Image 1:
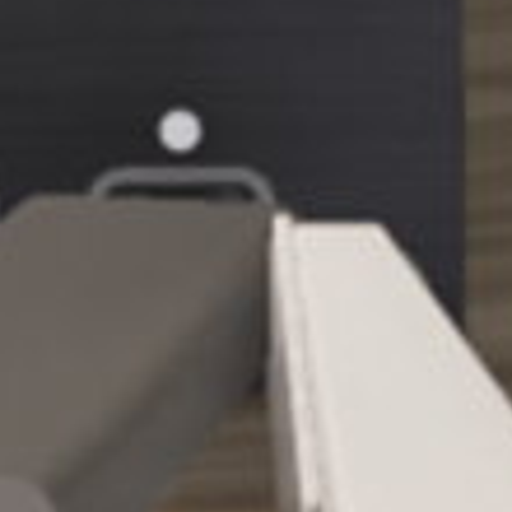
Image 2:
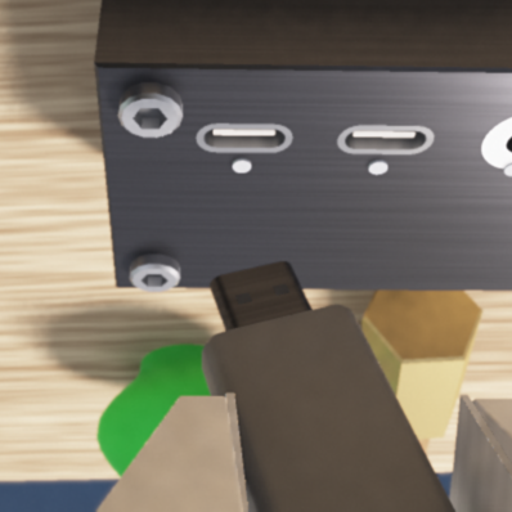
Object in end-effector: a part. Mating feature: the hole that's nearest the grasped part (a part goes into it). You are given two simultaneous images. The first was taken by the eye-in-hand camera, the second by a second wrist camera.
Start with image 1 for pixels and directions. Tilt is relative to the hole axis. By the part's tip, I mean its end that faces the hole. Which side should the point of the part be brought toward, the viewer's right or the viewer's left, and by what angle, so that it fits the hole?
The viewer's left, 15.6°
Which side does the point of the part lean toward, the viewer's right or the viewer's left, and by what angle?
The viewer's right, 15.6°
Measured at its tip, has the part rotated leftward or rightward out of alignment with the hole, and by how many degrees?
Rightward, 15.6°
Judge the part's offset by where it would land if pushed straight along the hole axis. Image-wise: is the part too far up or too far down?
Too far up
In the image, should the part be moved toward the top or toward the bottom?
Bottom
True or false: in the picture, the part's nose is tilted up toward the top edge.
True
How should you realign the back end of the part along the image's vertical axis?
Tilt it up
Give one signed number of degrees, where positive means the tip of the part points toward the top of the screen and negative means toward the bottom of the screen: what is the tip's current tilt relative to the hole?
5.6
